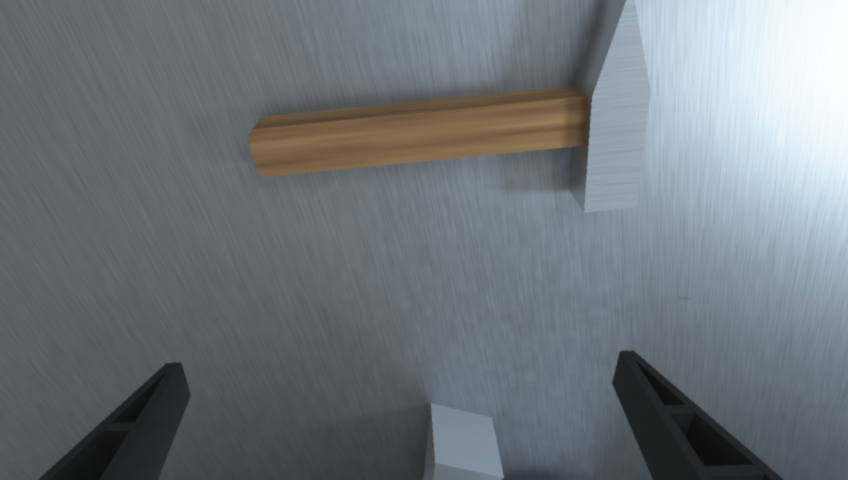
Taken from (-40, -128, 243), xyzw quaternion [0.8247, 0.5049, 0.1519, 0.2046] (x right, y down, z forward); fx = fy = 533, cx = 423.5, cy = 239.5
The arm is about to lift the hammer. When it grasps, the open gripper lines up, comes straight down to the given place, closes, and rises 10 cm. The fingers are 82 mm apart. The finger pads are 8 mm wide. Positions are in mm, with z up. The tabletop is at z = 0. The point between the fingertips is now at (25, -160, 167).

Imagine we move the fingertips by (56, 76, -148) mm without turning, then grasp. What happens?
It's held firmly, and lifts cleanly.

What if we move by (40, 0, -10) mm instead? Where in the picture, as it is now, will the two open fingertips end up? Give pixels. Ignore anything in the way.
(308, 458) and (646, 446)
